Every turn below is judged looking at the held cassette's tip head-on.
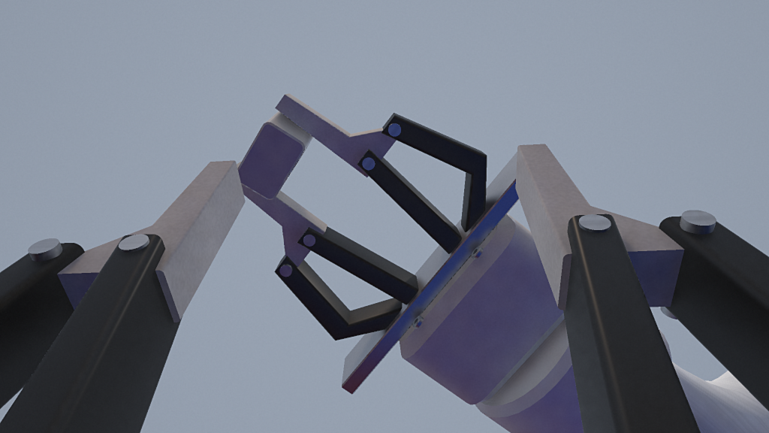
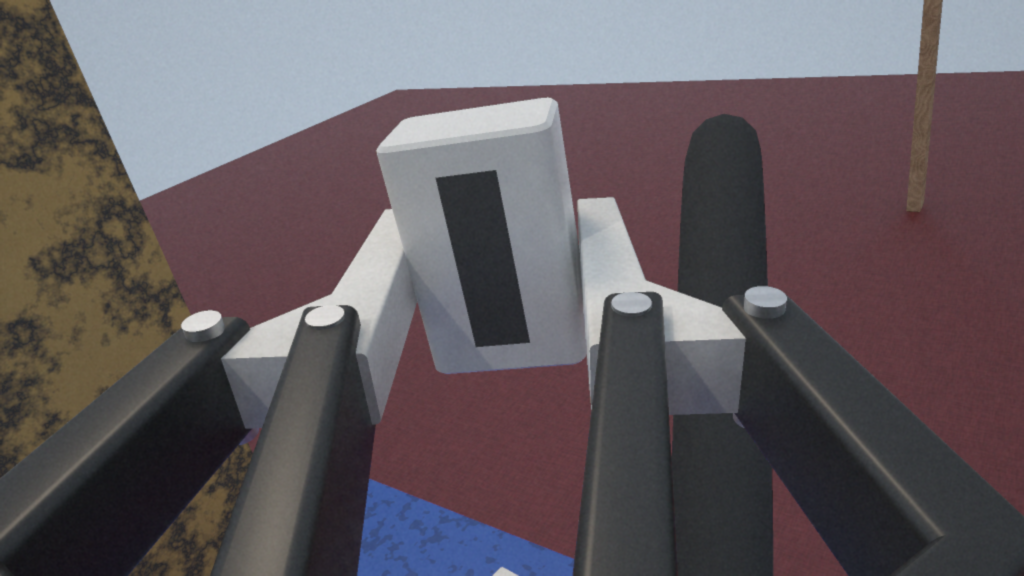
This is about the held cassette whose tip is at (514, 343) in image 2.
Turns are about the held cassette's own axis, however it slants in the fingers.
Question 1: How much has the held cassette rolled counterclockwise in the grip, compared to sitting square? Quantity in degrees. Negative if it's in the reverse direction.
5
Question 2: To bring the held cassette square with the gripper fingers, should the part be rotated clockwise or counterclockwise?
Clockwise
